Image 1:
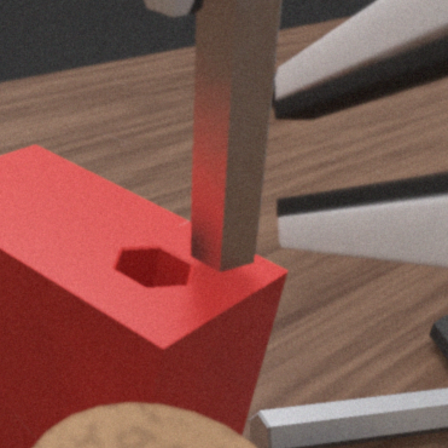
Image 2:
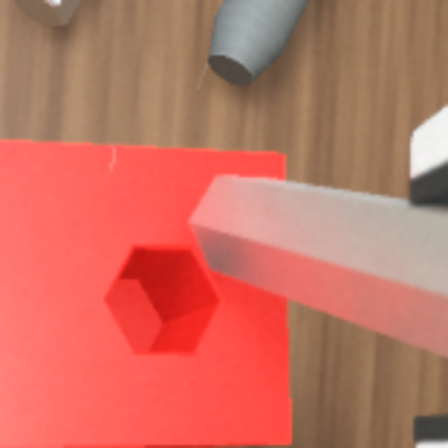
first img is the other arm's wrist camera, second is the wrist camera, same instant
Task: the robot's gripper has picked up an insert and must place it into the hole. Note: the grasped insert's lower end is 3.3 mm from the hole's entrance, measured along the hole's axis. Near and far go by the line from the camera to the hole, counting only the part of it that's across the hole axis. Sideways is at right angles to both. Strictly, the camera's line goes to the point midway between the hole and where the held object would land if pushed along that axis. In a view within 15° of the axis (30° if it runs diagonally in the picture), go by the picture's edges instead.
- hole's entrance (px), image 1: [153, 265]
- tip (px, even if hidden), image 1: [223, 250]
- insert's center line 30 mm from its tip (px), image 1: [234, 79]
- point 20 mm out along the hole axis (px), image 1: [175, 144]
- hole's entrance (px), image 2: [165, 300]
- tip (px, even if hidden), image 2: [235, 223]
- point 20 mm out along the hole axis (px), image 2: [230, 270]
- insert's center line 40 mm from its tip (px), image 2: [429, 273]
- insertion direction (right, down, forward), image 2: [-0.25, 0.00, 0.97]
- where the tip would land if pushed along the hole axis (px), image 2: [224, 229]
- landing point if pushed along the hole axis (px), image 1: [219, 268]

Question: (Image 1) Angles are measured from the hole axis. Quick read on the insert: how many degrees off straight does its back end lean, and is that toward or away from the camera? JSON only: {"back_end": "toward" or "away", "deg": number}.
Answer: {"back_end": "toward", "deg": 15}

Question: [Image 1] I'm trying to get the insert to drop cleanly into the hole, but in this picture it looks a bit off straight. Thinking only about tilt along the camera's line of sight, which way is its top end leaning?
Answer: Toward the camera

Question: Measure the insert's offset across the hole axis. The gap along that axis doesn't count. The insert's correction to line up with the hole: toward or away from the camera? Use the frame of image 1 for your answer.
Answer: Toward

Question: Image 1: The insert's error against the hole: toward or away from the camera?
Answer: Away

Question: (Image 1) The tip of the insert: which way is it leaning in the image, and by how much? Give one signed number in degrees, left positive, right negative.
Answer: -7°

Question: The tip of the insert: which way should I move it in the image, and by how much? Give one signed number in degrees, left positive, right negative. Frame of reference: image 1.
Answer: 7°

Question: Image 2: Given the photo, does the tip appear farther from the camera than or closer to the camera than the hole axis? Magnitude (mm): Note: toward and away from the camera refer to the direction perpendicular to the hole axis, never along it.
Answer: farther, 9.6 mm

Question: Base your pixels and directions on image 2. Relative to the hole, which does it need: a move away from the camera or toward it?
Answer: toward
